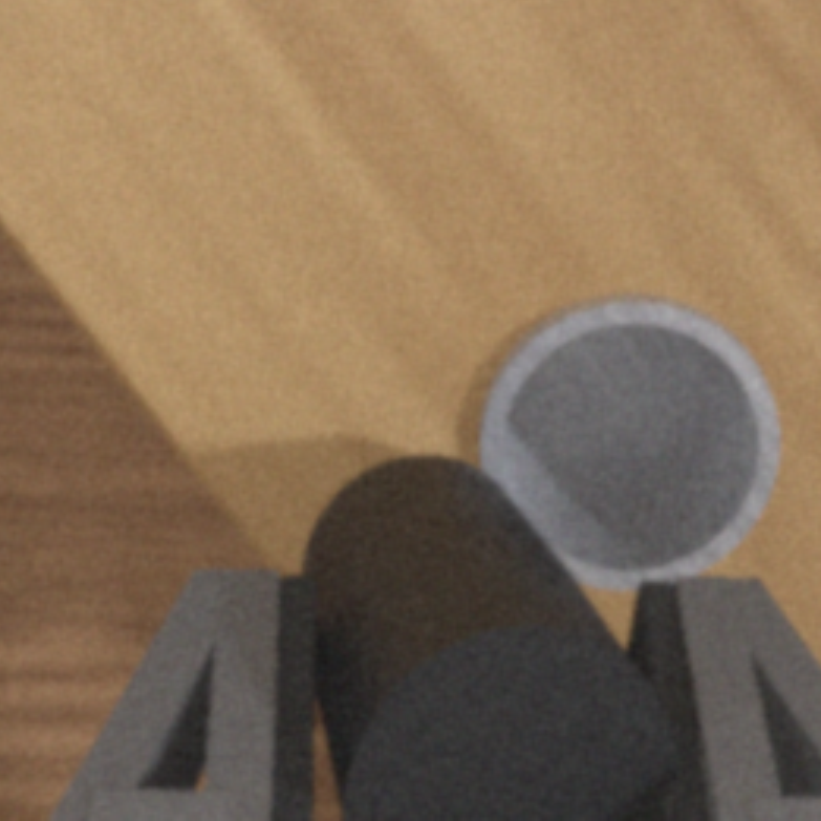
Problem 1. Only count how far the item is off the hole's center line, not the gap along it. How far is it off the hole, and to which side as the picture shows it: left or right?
14.5 mm to the left
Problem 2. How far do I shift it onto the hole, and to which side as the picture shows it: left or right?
14.5 mm to the right
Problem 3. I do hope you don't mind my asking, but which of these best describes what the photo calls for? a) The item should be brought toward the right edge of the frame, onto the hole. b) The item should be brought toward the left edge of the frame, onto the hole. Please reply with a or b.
a
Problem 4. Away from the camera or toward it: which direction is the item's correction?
Toward the camera.
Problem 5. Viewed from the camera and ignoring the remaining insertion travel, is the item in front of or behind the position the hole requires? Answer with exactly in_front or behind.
behind
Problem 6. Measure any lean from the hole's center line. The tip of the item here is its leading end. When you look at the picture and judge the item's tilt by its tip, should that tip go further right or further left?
The tip should go further right.
